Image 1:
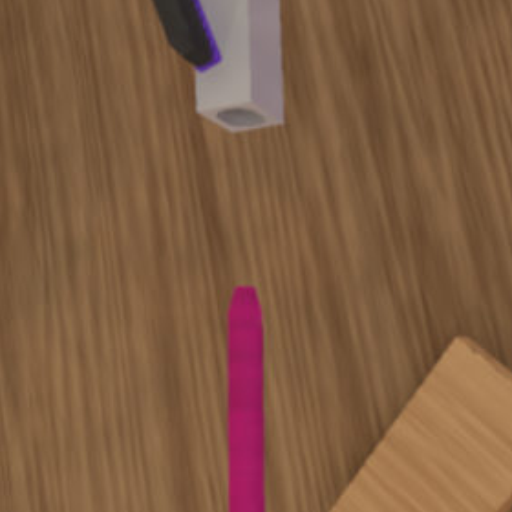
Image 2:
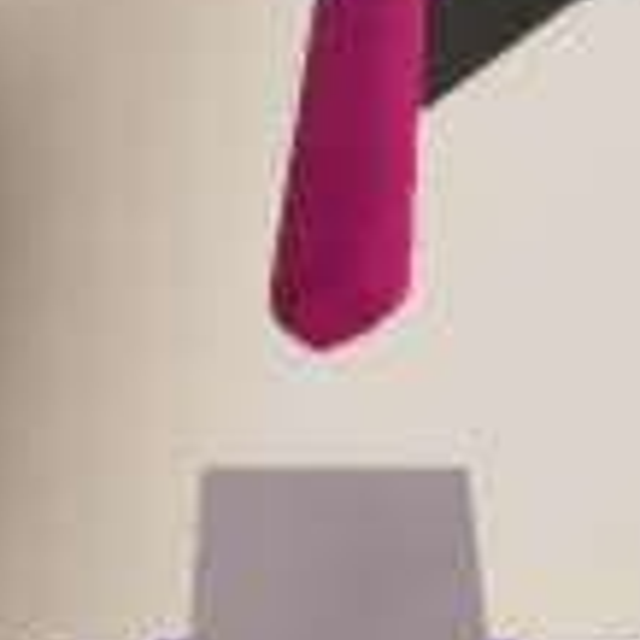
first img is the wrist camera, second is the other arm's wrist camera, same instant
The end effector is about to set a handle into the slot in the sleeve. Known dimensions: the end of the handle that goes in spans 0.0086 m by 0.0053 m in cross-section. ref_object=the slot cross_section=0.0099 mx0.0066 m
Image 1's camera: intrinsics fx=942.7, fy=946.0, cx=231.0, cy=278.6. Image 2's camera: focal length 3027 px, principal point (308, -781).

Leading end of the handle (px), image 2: (336, 316)
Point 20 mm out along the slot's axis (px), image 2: (331, 372)
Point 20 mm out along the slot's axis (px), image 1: (245, 242)
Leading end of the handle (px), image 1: (244, 289)

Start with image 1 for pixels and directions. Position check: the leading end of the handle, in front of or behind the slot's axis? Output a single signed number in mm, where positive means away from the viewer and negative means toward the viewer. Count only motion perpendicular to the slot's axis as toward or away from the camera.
-0.2
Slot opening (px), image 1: (241, 117)
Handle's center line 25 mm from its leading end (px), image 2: (353, 151)

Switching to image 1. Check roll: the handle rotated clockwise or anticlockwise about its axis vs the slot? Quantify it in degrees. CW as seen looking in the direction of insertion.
26.0° clockwise

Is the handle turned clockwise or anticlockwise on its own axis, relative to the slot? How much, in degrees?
26.0° clockwise

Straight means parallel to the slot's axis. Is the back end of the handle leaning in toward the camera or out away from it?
toward
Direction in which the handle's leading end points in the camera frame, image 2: [-0.05, 0.07, -1.00]

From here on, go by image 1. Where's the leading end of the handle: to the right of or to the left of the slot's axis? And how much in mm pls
0.3 mm left
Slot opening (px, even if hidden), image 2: (335, 561)

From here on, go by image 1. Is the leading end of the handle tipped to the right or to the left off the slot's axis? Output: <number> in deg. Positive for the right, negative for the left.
1.3
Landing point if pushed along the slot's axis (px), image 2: (342, 564)
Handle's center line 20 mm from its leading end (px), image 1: (245, 420)
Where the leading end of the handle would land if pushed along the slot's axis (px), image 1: (239, 117)
